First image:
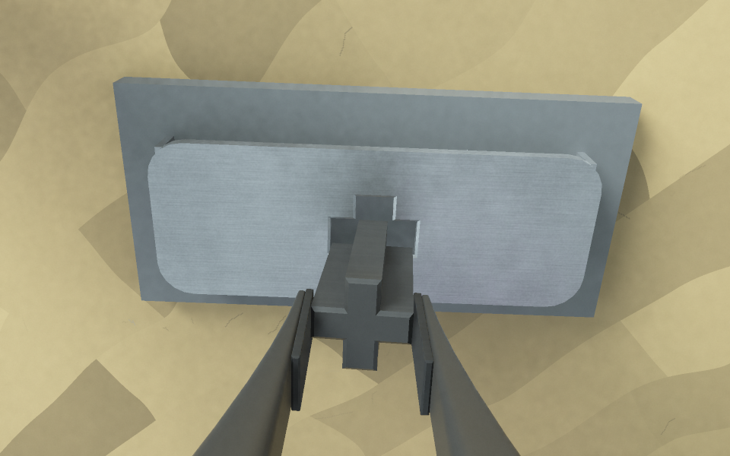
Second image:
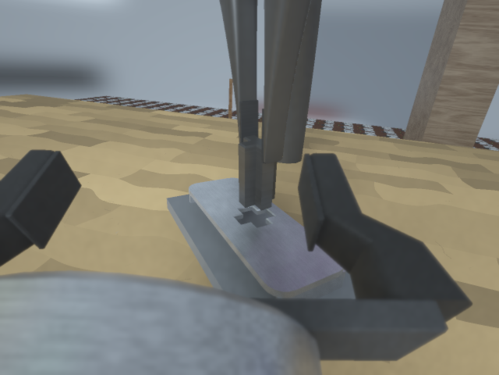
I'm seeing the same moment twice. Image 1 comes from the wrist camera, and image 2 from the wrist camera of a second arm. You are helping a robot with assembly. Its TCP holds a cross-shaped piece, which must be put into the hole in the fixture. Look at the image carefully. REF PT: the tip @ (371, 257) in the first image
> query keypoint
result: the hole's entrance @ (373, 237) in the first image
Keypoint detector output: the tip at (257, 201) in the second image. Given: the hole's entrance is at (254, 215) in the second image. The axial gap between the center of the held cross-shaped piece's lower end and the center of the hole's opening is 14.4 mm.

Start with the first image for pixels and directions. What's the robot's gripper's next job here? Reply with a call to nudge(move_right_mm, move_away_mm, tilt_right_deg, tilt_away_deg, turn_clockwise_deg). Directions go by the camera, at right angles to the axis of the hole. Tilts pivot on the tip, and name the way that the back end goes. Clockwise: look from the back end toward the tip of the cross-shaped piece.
nudge(0.6, -1.3, 3, 5, 0)
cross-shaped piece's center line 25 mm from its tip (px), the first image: (367, 284)
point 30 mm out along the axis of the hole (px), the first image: (373, 274)
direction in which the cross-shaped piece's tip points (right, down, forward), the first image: [0.07, -0.33, 0.94]
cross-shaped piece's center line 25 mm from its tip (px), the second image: (257, 175)
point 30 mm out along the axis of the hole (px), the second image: (256, 184)
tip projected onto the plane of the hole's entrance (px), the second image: (255, 215)
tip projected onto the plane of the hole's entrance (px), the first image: (371, 240)
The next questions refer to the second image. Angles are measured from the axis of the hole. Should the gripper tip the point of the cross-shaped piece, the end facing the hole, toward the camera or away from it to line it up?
Toward the camera
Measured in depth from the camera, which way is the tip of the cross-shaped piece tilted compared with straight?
Away from the camera
